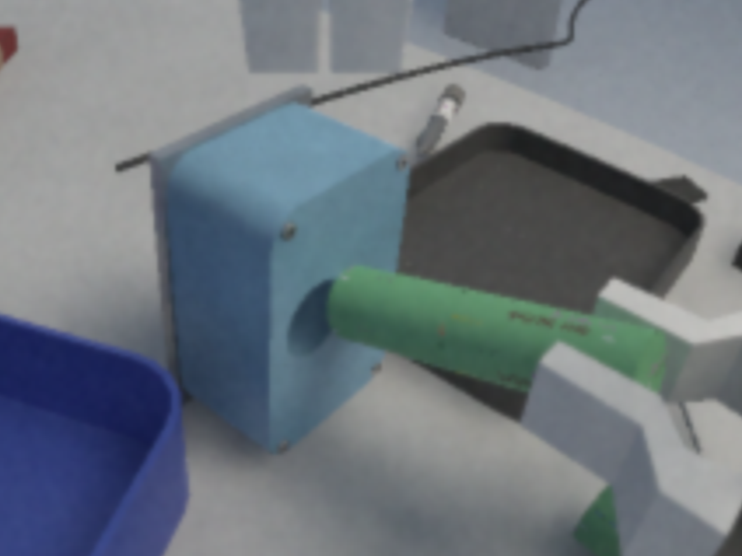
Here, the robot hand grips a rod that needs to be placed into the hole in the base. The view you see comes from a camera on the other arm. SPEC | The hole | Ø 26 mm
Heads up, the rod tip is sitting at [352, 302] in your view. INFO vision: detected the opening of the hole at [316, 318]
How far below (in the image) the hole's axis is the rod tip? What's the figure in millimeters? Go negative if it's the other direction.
-9.6
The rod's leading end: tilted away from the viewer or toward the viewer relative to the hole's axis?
Away
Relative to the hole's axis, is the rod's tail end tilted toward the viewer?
Yes
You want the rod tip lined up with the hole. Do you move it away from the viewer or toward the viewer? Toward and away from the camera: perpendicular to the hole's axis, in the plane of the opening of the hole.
Toward
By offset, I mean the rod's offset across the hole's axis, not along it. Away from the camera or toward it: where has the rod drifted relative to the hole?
Away from it
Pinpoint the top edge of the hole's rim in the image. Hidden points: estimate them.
[338, 280]
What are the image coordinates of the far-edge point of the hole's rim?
[333, 328]
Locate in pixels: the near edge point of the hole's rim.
[296, 308]
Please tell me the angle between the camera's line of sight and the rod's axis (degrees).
51
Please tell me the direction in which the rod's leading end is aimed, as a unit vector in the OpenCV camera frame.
[-0.73, -0.16, 0.66]
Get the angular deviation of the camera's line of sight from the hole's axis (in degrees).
62
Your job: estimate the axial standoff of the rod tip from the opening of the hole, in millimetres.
3.6
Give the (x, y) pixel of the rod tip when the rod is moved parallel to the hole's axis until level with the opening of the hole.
[343, 297]
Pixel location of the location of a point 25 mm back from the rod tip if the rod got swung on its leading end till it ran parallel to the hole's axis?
[420, 341]
